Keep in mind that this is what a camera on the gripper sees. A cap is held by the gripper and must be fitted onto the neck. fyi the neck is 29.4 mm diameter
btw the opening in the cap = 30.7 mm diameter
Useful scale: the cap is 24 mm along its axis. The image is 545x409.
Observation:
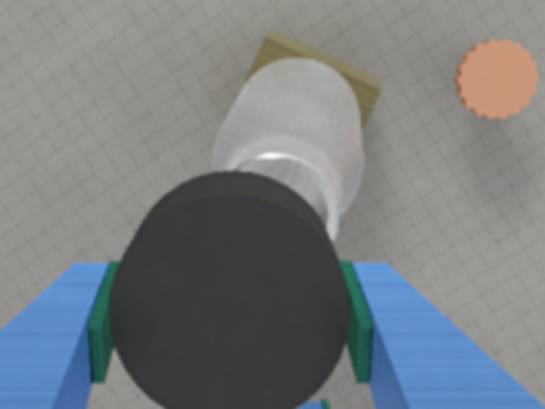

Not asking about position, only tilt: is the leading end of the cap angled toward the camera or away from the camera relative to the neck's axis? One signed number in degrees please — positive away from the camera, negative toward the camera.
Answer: 7
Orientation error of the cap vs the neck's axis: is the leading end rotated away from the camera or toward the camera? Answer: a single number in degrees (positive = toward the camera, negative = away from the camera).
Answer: -7
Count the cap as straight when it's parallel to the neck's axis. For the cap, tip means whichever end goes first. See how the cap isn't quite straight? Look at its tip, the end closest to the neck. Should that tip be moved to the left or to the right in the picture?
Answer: Right
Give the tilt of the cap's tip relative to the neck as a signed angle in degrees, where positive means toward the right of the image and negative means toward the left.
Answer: -3°
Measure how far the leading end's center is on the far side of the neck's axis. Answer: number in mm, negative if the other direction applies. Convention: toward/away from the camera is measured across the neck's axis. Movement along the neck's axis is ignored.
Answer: -7.9
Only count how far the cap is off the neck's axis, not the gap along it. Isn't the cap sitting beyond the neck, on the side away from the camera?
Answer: No
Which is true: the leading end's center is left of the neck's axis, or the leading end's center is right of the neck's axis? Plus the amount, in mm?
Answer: 5.5 mm left
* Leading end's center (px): (232, 272)
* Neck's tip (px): (276, 215)
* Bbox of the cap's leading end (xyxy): [129, 170, 336, 370]
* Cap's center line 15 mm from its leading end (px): (230, 297)
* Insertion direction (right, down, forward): [0.11, -0.33, 0.94]
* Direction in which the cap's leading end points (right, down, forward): [0.02, -0.22, 0.97]
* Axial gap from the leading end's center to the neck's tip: 60.1 mm
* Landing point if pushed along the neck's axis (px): (261, 178)
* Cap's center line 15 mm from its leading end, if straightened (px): (222, 307)
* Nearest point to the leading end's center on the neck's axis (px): (253, 322)
